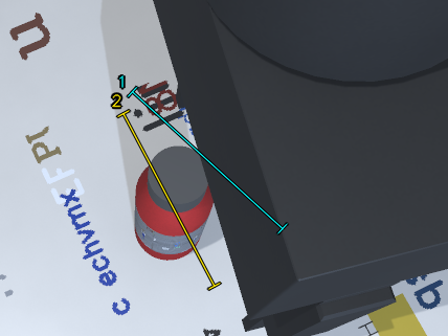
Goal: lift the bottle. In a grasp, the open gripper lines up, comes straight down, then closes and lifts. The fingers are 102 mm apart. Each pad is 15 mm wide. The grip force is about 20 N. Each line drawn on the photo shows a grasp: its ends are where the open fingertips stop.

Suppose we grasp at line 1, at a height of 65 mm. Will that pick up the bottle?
No.
